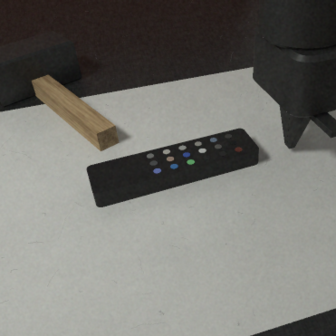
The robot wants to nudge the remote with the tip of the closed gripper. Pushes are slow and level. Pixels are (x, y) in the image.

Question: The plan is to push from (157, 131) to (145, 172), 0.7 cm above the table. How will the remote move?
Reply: It slides, and turns counterclockwise by about 20° (seen from above).
